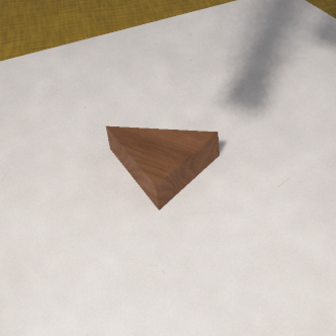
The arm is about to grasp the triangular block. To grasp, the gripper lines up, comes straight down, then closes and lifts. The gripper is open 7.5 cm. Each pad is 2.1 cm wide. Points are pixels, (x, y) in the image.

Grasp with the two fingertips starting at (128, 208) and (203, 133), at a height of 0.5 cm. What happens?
It's held firmly, and lifts cleanly.
